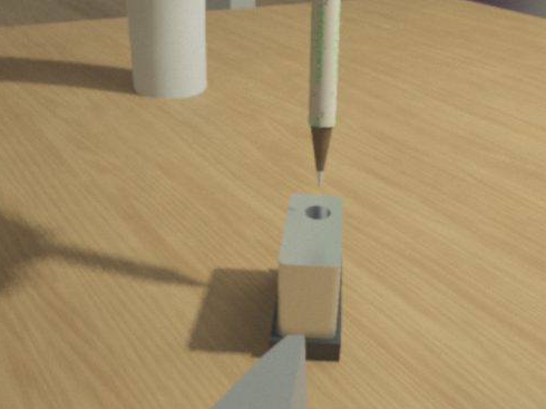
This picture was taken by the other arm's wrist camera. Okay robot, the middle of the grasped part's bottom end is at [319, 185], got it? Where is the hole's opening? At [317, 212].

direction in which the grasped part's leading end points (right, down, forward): [-0.05, 0.96, 0.27]
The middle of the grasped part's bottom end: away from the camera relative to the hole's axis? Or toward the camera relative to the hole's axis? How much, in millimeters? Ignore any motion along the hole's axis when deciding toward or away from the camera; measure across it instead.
away, 1.0 mm
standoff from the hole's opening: 16.1 mm
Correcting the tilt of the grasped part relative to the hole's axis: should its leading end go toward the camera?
no
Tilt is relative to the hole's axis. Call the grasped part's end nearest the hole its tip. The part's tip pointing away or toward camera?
toward
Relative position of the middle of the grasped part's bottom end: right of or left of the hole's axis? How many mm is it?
right, 0.3 mm
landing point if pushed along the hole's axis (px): [317, 211]
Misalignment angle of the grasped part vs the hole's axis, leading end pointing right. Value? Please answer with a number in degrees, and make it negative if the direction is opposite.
1.5
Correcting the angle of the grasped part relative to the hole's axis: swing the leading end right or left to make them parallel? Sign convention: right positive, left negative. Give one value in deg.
-1.5
